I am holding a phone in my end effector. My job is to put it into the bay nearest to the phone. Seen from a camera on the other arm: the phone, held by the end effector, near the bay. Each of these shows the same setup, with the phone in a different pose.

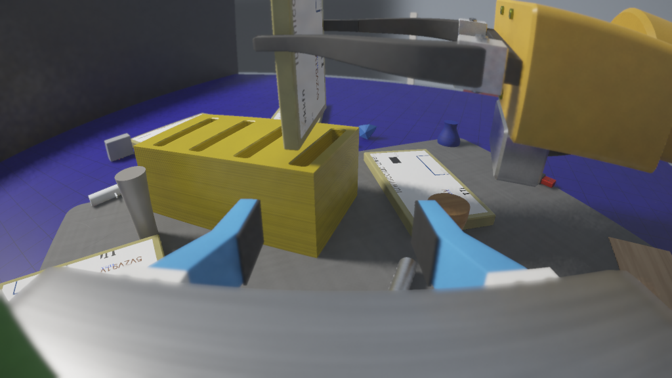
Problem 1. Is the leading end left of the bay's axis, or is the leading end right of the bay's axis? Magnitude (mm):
7.7 mm left

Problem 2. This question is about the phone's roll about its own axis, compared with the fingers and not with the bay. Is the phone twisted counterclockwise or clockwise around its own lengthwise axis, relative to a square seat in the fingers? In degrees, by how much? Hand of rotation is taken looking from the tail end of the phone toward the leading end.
9° counterclockwise

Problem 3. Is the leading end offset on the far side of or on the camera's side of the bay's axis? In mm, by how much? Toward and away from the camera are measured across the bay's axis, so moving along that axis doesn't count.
2.9 mm to the far side

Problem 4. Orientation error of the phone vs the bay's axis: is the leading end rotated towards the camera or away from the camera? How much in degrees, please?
6° away

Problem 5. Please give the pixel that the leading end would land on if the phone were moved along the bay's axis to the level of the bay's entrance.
(308, 143)

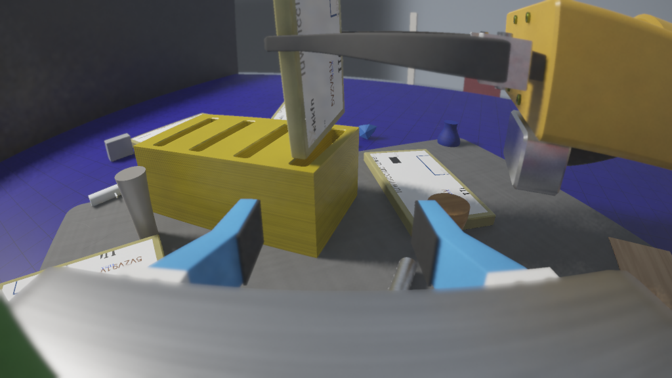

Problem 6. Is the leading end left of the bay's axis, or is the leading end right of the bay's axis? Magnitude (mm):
0.3 mm right

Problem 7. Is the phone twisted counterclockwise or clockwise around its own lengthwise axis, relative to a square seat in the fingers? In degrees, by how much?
0°

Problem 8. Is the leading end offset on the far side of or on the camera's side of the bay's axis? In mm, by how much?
0.5 mm to the far side

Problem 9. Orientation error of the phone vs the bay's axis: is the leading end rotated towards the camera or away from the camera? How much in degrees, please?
8° away

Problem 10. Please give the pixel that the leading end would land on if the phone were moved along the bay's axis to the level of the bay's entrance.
(321, 144)

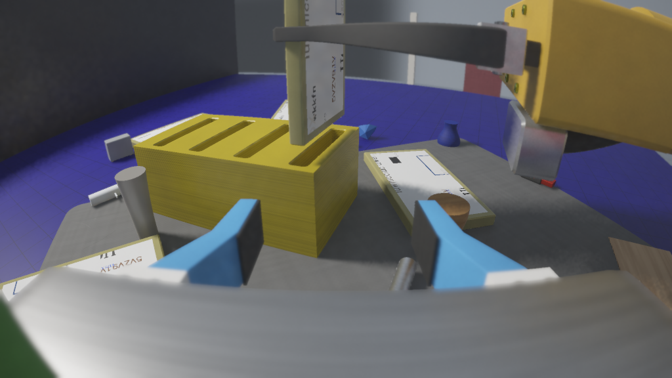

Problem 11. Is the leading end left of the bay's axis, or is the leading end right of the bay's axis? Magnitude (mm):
0.0 mm

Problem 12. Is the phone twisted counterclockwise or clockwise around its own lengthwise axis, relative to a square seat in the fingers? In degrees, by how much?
0°

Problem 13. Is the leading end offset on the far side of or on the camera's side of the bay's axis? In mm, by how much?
0.0 mm

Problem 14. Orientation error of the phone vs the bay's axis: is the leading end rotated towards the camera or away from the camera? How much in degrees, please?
0°

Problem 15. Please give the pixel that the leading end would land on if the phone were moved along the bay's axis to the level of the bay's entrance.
(320, 144)

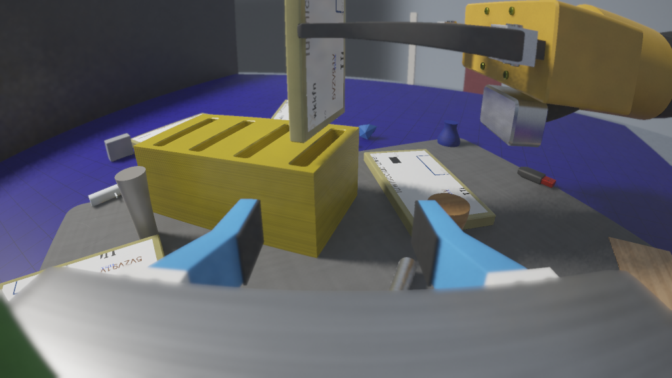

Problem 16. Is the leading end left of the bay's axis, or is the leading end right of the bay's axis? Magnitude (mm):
0.2 mm right

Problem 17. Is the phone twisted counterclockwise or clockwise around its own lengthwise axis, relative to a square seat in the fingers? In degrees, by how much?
20° clockwise

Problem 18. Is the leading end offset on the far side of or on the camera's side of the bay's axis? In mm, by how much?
0.4 mm to the far side

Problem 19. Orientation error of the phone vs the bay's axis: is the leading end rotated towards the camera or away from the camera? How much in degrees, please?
0°

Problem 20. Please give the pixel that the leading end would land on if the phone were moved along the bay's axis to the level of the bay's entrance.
(321, 144)

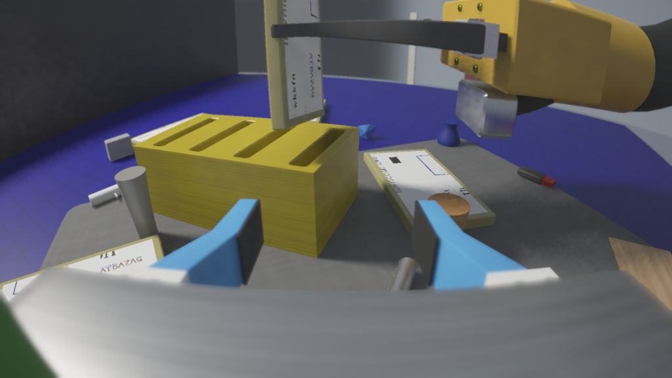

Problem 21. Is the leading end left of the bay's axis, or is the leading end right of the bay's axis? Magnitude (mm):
11.2 mm left

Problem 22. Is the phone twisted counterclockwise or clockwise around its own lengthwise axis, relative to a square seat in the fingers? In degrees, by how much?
15° clockwise

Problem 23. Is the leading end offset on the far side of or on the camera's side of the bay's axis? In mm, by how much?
4.4 mm to the far side

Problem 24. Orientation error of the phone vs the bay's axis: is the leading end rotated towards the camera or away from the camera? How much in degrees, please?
10° towards

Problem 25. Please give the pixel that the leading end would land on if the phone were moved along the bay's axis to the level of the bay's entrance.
(302, 142)

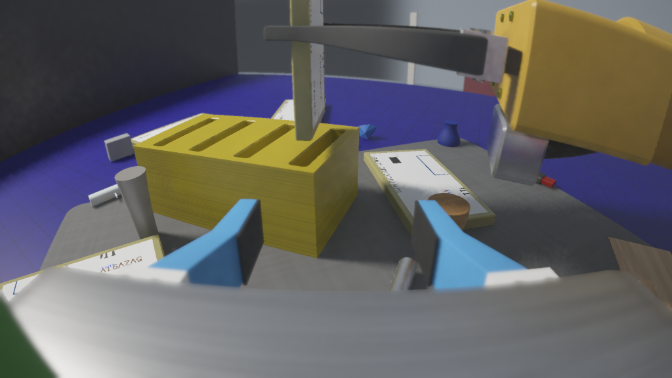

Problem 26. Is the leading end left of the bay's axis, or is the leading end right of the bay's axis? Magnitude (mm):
5.0 mm left

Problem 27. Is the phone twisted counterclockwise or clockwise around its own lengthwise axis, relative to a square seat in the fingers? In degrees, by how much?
16° counterclockwise

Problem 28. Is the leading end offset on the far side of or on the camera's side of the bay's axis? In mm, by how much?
2.0 mm to the far side

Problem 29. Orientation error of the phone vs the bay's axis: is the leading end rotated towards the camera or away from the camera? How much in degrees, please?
2° towards

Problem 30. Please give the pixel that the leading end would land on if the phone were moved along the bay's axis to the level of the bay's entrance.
(312, 143)

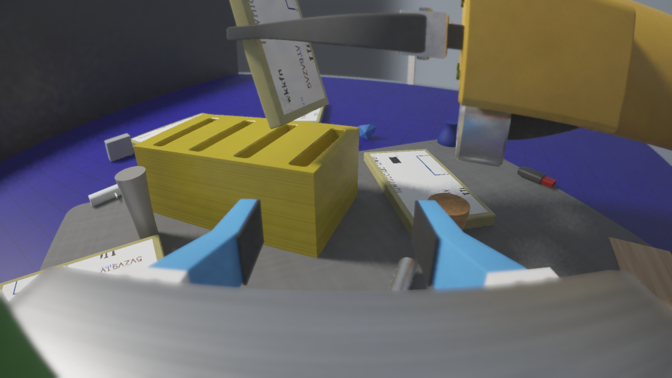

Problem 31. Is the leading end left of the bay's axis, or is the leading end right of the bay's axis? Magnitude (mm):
10.2 mm left

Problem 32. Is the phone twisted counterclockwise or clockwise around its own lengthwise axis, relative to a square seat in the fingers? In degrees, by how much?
0°

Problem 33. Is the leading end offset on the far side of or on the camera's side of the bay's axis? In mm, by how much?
3.3 mm to the far side

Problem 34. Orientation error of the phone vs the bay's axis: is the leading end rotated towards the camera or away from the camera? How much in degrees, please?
10° towards

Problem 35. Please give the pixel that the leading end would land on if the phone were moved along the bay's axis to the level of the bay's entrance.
(304, 143)
